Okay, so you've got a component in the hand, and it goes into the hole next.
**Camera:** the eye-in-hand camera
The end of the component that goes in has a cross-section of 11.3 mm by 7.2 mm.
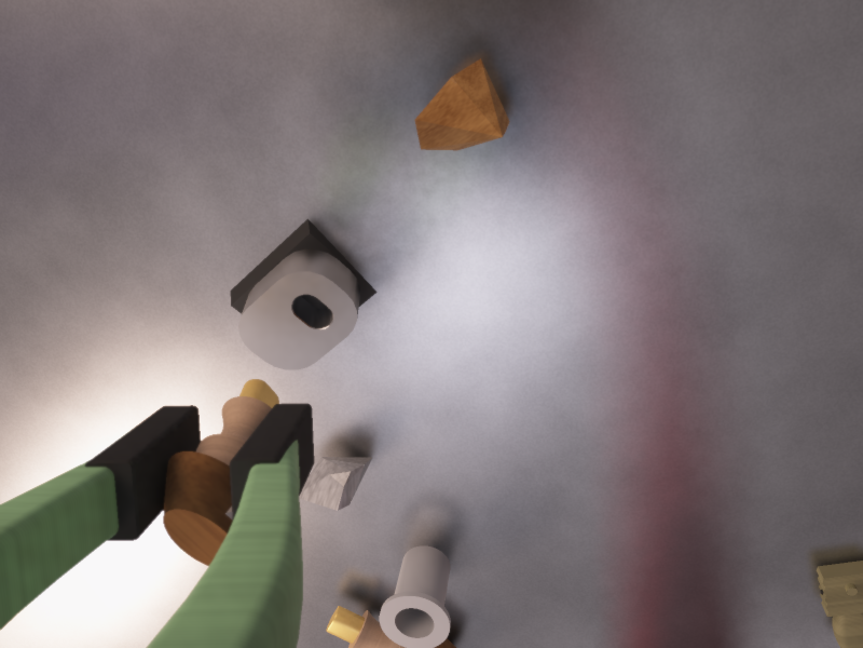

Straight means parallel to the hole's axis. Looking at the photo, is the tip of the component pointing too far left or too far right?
It's pointing too far right.
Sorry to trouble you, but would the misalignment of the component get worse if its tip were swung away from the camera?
No
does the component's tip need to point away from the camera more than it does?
yes
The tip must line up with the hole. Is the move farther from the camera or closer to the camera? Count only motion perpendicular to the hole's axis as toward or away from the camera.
Closer
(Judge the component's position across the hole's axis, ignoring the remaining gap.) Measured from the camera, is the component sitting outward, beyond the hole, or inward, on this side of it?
Outward
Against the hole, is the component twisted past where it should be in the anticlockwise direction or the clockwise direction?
clockwise
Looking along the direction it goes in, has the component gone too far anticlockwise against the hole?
No
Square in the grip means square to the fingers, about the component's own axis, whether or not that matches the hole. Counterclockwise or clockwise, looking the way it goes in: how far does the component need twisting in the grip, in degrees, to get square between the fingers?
clockwise, 30 degrees
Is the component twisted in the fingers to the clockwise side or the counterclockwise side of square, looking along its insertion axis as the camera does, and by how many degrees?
the counterclockwise side, 30 degrees
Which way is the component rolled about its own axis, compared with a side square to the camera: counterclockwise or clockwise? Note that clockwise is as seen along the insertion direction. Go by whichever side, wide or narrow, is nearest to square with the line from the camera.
Clockwise
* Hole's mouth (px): (312, 312)
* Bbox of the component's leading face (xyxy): [245, 378, 279, 408]
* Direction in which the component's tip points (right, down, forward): [0.08, -0.57, 0.82]
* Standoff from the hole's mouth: 25 mm
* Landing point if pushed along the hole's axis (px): (277, 339)
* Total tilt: 5 deg
